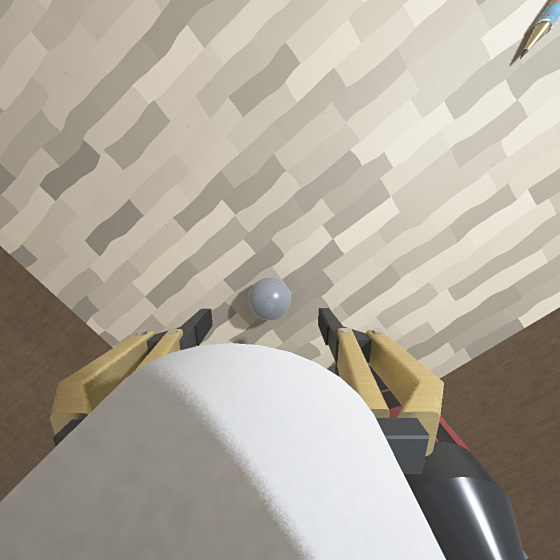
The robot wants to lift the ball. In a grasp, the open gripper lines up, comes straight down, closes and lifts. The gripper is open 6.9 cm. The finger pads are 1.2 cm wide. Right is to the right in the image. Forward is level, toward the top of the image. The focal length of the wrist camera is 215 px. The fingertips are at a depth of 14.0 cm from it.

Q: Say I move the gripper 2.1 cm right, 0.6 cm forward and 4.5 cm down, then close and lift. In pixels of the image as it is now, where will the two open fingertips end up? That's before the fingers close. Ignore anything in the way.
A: (252, 289) and (334, 288)

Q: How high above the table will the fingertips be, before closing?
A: 3.3 cm

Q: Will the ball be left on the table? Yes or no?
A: Yes

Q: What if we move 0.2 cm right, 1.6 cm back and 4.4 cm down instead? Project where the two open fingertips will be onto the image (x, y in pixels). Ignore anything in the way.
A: (231, 313) and (310, 312)

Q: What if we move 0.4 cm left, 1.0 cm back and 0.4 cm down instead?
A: (209, 327) and (310, 327)

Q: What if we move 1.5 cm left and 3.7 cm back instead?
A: (195, 366) and (294, 365)

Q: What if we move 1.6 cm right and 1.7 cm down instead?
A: (241, 307) and (336, 307)

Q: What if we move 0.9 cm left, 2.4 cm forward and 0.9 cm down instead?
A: (200, 278) and (304, 278)

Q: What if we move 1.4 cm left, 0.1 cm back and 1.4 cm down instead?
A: (198, 309) and (295, 309)

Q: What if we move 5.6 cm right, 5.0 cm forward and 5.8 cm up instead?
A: (314, 250) and (522, 249)

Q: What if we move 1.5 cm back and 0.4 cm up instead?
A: (211, 340) and (318, 340)
